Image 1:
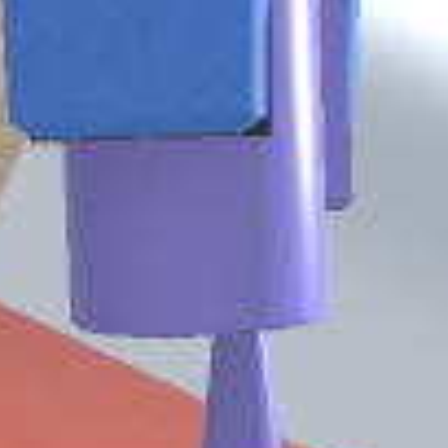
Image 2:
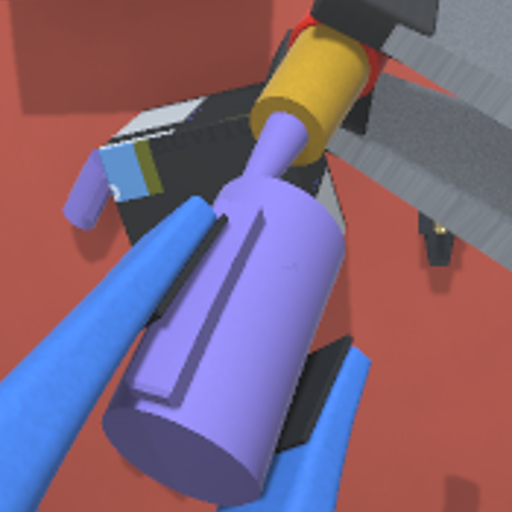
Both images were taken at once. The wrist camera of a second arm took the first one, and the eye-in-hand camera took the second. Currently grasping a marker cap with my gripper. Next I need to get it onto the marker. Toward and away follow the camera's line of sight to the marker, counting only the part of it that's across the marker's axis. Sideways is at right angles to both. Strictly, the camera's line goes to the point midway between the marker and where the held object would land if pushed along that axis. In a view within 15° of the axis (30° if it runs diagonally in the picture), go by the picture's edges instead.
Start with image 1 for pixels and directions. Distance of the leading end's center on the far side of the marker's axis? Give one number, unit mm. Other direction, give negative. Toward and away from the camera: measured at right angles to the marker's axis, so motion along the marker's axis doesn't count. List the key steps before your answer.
Image 1: leading end at (199, 319), marker at (239, 323)
Image 2: leading end at (280, 228), marker at (253, 187)
Let g be the gap along the axis, d the offset away from image 1's camera, and s the offset to the right in image 1
s ≈ -2.6 mm
In image 1 it looks 0.3 mm out along the axis: 0.99 g + 0.11 d = 0.3
In image 2 it looks 5.3 mm across the axis (right is positive): -1.0 d - 0.05 s = 5.3
Solving: g = 0.9 mm, d = -5.2 mm
Final answer: -5.2
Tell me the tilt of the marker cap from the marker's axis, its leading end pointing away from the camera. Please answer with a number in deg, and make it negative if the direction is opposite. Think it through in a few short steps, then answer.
If it were straight, the marker cap would be seen about 84° from end-on
It's seen about 82° from end-on
Its rear end leans 84 - 82 = 2° closer to the camera, so its leading end points farther from the camera
Final answer: +2
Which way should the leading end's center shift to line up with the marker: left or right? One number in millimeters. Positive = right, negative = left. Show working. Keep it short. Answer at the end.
Leading end at (199, 319), marker at (239, 323)
Gap along the axis ≈ 0.9 mm
Pushed straight on, it lands at (200, 333)
Its miss has a component of 39.4 px left
Scale that way ≈ 15.0 px/mm
Offset = 39.4 / 15.0 = 2.6 mm
Final answer: +2.6
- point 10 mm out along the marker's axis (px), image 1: (237, 177)
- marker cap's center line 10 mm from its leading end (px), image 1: (193, 165)
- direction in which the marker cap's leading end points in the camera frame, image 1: [0.04, 1.00, 0.03]
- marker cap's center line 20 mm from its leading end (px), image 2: (220, 360)
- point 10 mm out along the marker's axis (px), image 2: (219, 246)
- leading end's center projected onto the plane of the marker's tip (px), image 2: (283, 223)
